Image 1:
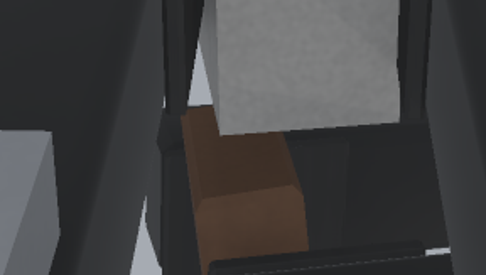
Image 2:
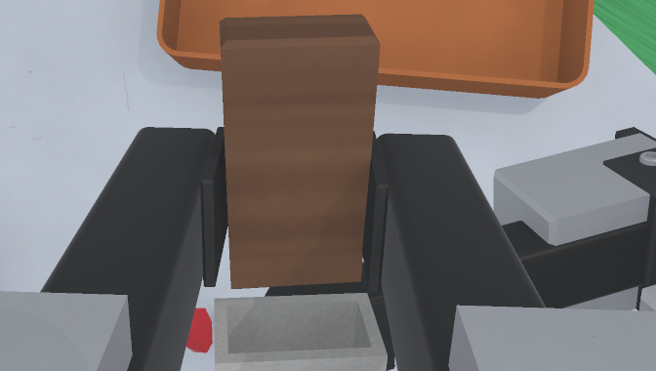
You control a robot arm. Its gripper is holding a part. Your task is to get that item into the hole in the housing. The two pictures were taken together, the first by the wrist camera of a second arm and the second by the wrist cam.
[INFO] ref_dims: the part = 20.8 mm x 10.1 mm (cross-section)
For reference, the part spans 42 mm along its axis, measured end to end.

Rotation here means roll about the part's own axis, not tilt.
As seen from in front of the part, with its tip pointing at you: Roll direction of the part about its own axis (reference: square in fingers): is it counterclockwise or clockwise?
Clockwise

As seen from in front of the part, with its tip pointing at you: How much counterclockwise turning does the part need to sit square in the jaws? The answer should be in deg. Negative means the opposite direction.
7
